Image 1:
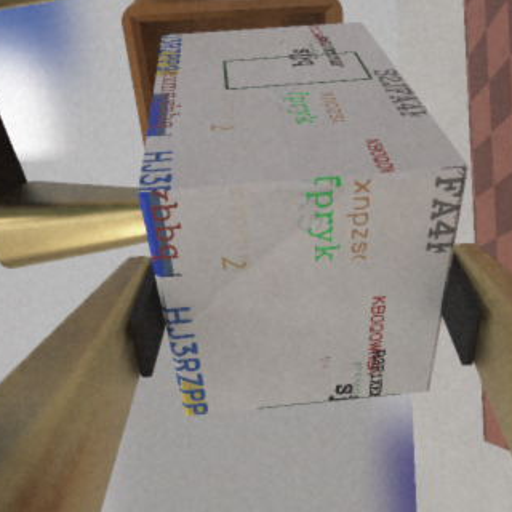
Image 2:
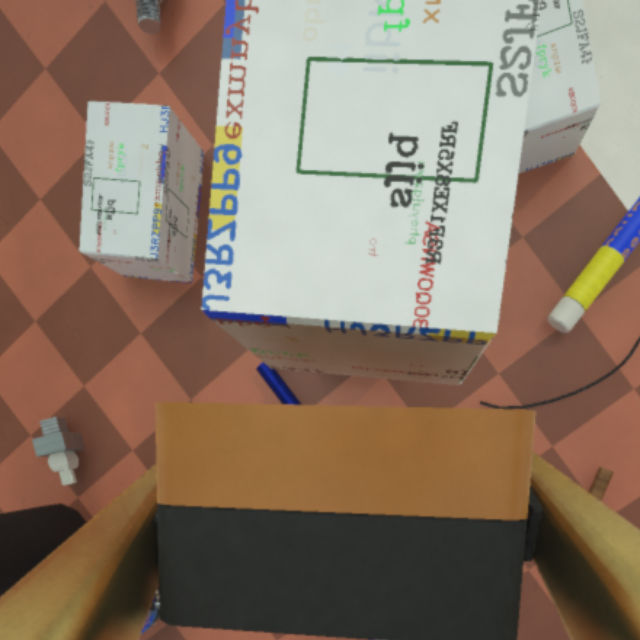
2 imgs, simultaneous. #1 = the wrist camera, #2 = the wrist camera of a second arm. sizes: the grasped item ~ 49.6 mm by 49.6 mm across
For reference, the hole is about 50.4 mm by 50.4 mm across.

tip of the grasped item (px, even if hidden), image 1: (267, 124)
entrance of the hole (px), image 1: (240, 113)
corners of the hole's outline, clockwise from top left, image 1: (138, 23), (326, 13), (326, 189), (167, 198)
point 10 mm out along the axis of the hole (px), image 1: (240, 124)
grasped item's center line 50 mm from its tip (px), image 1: (287, 217)
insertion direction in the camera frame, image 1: [-0.05, -0.59, 0.81]
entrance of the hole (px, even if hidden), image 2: (352, 414)
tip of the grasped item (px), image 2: (355, 357)
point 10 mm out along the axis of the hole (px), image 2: (354, 363)
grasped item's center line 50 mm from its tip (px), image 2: (383, 103)
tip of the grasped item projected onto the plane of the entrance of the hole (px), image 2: (353, 416)
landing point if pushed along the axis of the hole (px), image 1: (266, 110)

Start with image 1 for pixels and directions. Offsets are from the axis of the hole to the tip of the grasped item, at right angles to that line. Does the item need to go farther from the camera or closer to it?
Farther from the camera, by 0.9 mm.

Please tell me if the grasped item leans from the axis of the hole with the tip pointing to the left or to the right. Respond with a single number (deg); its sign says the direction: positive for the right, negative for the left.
-4

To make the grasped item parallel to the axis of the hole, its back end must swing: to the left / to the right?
left

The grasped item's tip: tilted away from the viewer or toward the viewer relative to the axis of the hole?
toward

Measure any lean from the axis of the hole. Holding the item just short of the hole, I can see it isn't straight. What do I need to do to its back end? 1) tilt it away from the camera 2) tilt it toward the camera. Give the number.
2

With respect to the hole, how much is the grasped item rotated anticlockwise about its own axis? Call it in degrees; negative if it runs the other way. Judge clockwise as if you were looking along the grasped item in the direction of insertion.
0

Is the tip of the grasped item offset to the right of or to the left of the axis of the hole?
right

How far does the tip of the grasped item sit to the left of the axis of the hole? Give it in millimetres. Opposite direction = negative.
-7.7

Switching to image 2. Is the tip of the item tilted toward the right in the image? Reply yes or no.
no
